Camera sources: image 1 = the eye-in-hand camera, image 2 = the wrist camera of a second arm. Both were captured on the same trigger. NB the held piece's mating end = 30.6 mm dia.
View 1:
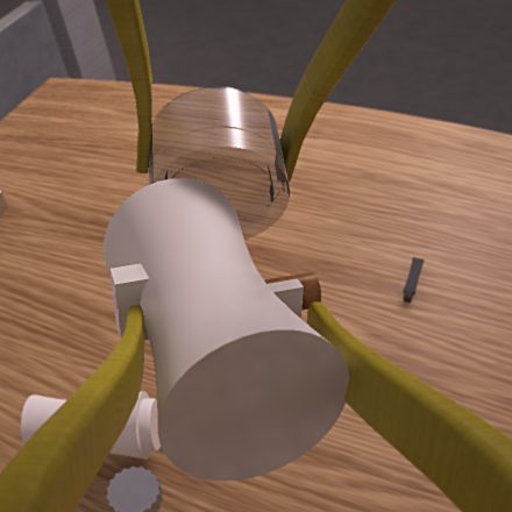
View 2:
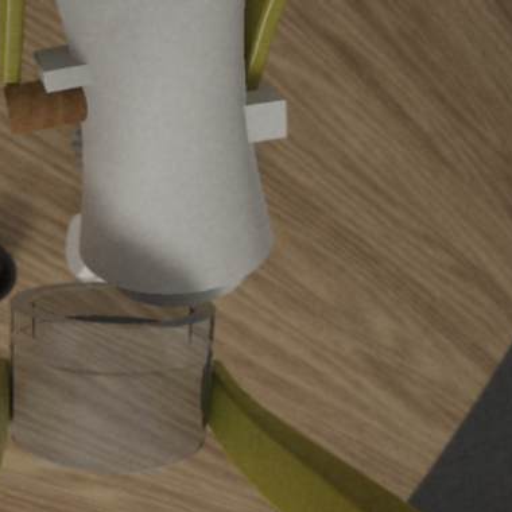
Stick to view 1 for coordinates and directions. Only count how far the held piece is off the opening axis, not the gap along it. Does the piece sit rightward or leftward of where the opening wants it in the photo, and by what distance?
Leftward, 15 mm
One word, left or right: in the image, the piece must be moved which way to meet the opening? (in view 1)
right
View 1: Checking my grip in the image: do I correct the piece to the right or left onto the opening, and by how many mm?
Right, 15 mm
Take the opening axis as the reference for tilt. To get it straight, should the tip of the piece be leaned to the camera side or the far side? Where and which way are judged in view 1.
Lean it 20.7° to the camera side.
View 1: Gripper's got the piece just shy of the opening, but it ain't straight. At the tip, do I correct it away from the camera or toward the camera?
Toward
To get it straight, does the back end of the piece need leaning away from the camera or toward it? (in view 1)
Away from the camera
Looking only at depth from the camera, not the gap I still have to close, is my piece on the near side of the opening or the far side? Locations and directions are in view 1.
It's on the far side.
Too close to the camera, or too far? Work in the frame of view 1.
Too far.
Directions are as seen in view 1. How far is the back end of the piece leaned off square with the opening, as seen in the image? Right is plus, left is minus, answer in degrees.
13.7°
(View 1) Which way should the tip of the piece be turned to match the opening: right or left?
Right
